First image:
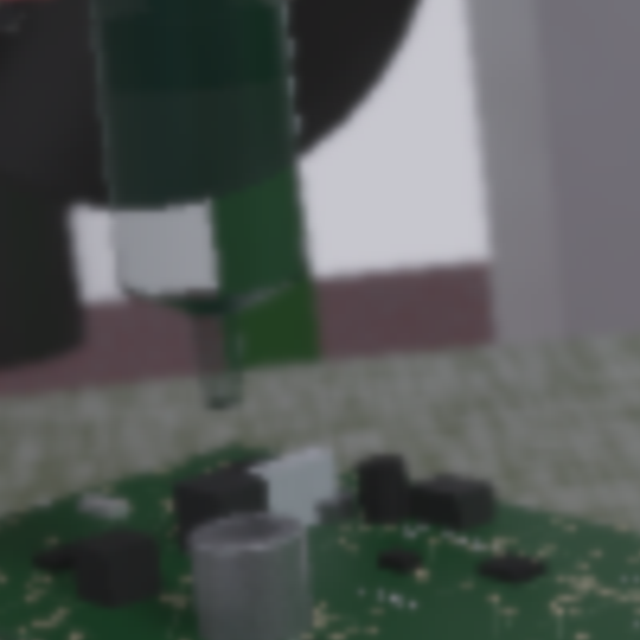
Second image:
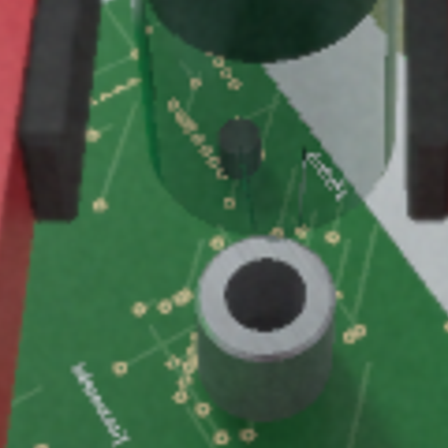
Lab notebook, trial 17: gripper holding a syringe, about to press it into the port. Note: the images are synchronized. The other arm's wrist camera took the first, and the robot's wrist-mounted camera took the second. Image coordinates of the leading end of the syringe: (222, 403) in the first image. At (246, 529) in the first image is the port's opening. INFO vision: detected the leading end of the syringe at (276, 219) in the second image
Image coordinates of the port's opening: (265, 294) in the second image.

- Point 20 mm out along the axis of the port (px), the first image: (221, 320)
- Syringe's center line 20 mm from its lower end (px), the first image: (204, 189)
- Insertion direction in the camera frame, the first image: [0.14, 0.93, 0.34]
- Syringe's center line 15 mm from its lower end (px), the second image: (270, 99)
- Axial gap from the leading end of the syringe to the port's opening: 12.0 mm
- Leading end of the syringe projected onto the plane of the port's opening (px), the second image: (274, 305)
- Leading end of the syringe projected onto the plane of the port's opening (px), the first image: (237, 527)
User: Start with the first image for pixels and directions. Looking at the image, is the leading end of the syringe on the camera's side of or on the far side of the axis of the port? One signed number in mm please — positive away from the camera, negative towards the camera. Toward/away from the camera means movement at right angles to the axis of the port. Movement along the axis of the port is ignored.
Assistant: +0.9
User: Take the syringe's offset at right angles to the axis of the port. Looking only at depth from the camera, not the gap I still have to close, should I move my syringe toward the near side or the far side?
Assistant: Toward the near side.
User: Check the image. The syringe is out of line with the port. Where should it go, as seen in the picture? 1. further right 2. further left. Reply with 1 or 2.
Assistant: 1
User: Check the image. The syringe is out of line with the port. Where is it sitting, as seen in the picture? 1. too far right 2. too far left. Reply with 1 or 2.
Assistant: 2
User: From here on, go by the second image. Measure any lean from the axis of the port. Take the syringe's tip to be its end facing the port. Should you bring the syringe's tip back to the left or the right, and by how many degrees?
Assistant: The left, 2°
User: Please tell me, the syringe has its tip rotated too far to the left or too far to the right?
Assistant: Too far to the right.
